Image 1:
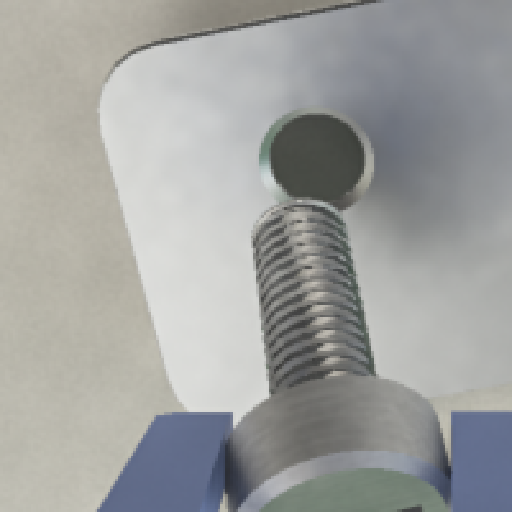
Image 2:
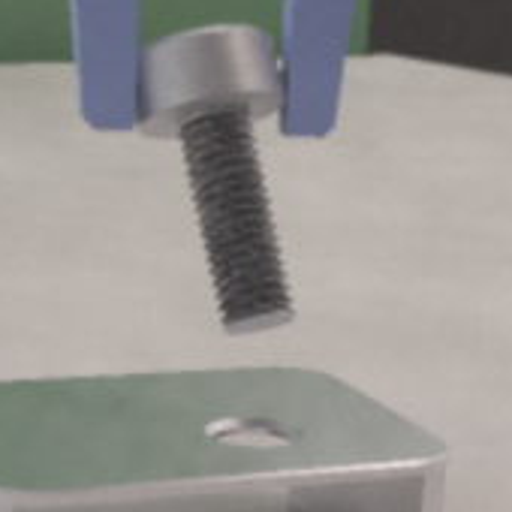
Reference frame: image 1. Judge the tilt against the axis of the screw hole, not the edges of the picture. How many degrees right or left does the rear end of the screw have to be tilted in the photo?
16.8° left.
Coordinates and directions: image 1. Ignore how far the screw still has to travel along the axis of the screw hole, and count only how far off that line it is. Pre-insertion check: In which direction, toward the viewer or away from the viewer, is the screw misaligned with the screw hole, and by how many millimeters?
Away from the viewer, 3.6 mm
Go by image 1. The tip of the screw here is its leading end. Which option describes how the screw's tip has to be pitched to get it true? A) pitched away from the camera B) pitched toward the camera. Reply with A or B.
A
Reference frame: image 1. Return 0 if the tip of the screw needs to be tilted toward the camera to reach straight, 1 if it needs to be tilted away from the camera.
1
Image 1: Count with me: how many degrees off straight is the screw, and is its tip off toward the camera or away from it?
21.0 degrees, toward the camera.
